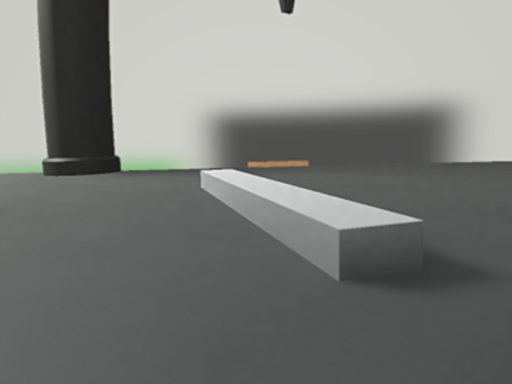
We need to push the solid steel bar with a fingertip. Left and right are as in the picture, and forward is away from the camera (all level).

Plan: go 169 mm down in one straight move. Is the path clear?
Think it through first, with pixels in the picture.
Path of the gripper's tip: [287, 12] to [289, 179]
Height above the table: 161 mm to -8 mm
After 162 mm, a finger hits the table at [289, 172].
Answer: No
